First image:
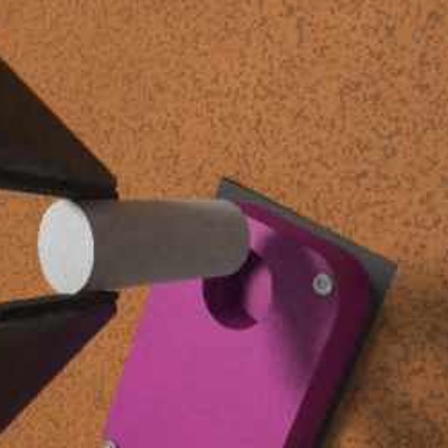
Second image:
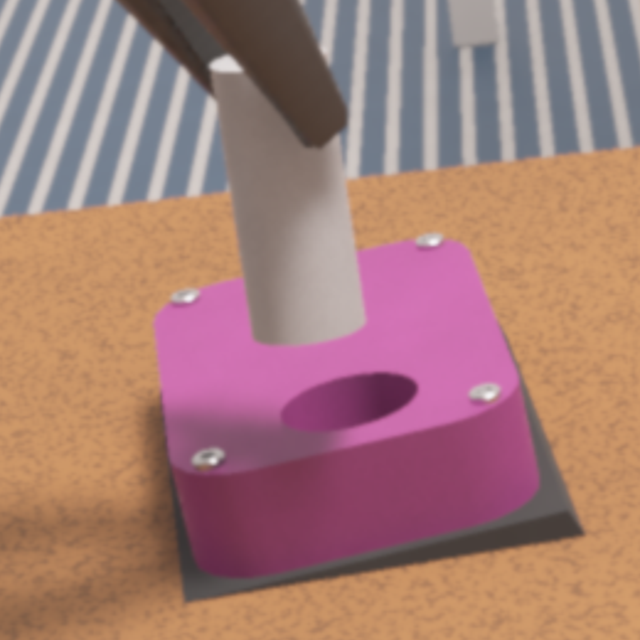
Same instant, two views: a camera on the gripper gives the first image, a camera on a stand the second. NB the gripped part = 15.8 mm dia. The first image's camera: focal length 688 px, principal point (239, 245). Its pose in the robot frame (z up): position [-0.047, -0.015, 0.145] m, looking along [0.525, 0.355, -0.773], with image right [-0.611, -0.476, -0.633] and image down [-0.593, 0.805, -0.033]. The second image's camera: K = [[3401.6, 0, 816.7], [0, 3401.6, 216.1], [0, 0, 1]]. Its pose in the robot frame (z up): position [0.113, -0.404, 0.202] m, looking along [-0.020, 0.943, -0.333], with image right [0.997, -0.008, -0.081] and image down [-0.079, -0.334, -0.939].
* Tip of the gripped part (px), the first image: (221, 237)
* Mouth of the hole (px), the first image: (235, 287)
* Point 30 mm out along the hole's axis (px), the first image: (149, 294)
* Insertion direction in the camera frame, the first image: [0.57, 0.00, 0.82]
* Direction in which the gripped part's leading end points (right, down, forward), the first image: [0.66, -0.05, 0.75]
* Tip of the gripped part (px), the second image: (308, 328)
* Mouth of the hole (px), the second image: (349, 401)
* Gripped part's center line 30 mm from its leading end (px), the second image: (277, 119)
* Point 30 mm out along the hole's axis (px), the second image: (305, 209)
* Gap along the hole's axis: 18 mm
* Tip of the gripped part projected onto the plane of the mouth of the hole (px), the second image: (335, 442)
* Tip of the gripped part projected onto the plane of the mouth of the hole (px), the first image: (267, 238)
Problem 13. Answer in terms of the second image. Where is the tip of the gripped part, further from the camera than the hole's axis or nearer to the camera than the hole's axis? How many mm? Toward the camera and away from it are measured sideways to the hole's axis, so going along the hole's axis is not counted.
Nearer, 14 mm
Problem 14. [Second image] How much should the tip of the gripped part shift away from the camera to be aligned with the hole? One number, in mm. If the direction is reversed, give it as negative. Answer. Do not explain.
14
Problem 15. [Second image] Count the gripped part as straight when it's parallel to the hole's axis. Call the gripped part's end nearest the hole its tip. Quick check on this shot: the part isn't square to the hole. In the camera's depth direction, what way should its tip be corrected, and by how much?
Away from the camera, 5.1°
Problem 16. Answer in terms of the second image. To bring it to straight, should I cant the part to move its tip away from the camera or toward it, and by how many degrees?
Tip away from the camera, 5.1°
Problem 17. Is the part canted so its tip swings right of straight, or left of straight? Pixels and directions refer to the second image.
Left
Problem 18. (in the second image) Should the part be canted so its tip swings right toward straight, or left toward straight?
Right
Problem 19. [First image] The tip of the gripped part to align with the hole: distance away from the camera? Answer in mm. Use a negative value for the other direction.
9
